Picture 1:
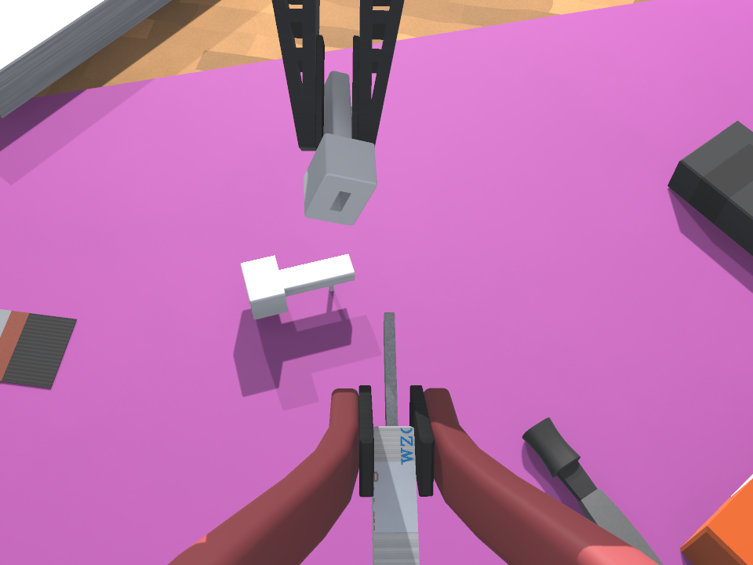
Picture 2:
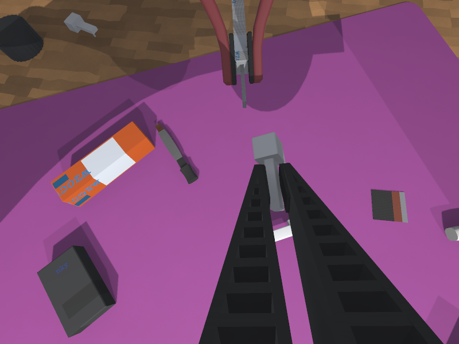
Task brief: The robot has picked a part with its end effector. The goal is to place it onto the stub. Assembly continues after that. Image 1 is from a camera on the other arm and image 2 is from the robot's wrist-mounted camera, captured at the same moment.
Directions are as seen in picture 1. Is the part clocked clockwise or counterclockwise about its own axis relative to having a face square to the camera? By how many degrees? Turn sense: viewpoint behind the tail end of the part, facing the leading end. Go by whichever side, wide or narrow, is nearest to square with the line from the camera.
Counterclockwise, 21 degrees
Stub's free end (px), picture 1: [388, 320]
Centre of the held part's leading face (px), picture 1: [340, 201]
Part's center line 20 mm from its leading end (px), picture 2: [273, 179]
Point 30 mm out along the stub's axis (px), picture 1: [385, 201]
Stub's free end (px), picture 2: [244, 104]
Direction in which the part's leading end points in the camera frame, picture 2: [-0.08, -0.94, 0.33]
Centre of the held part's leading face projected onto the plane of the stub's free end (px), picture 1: [339, 304]
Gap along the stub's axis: 25 mm

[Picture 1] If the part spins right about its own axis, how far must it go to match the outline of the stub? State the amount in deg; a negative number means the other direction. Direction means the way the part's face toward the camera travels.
-20
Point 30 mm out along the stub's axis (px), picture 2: [248, 155]

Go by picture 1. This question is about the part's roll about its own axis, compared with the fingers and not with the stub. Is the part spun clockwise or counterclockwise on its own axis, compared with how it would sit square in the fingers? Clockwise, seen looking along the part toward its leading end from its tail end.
Counterclockwise

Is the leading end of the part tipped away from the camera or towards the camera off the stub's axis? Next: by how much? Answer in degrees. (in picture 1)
0 degrees

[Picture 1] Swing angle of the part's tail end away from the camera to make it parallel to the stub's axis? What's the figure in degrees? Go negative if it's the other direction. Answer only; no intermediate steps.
0
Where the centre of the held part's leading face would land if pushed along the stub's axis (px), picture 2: [263, 97]

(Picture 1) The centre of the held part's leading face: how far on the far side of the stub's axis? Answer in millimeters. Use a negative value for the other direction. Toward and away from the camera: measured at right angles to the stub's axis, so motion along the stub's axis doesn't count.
-6
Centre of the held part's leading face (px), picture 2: [267, 140]
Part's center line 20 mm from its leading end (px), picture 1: [337, 130]
